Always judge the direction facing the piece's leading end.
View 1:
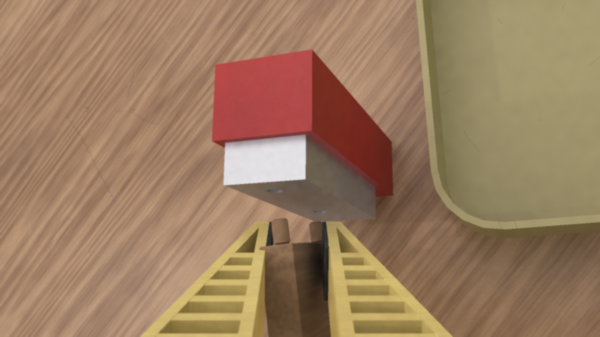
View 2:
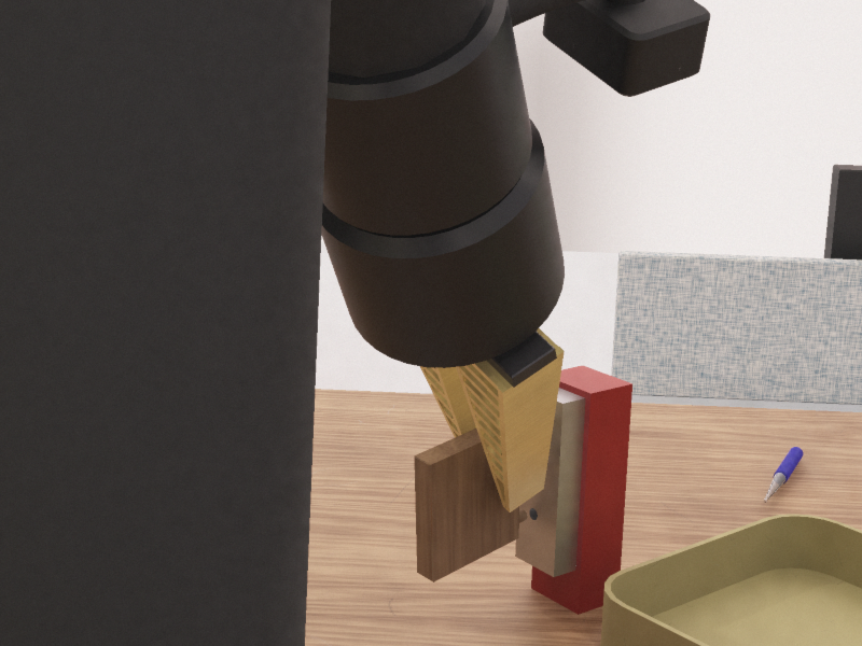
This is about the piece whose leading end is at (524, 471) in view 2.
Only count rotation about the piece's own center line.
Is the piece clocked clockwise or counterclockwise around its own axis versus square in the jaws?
Clockwise
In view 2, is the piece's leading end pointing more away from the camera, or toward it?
Away
